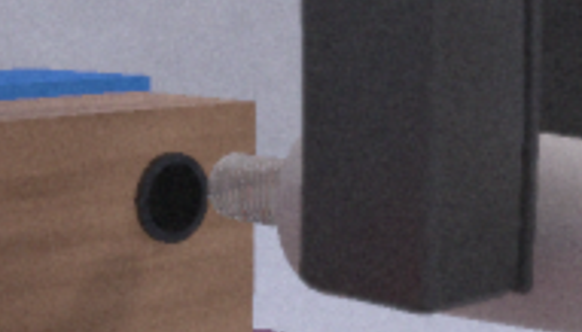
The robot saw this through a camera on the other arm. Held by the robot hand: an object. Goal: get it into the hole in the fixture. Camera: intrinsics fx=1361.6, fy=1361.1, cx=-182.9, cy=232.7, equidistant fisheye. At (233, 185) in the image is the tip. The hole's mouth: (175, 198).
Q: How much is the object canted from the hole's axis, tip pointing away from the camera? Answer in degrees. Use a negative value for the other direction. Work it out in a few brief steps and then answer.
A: If it were straight, the object would be seen about 44° from end-on
It's seen about 36° from end-on
Its tail end leans 44 - 36 = 8° towards the camera, so its tip points away from the camera
Final answer: 8
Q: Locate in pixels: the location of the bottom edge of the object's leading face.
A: (227, 217)
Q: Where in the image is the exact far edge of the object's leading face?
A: (257, 190)
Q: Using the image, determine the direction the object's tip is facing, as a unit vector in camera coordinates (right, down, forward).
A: [-0.32, -0.11, 0.94]
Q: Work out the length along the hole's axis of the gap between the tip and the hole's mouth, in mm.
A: 10.3 mm
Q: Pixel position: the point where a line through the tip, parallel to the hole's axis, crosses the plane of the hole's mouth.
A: (177, 176)
